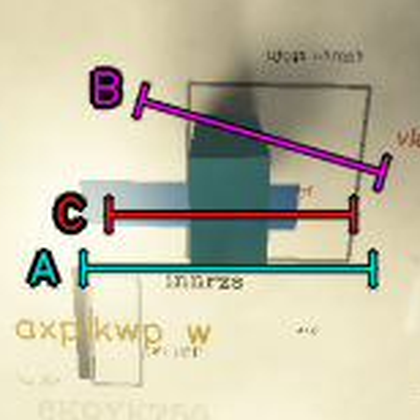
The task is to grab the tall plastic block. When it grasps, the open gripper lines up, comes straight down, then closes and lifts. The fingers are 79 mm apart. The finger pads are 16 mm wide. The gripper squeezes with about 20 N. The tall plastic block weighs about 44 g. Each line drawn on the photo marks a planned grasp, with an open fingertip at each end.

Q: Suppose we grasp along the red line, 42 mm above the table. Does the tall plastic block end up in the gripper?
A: Yes.
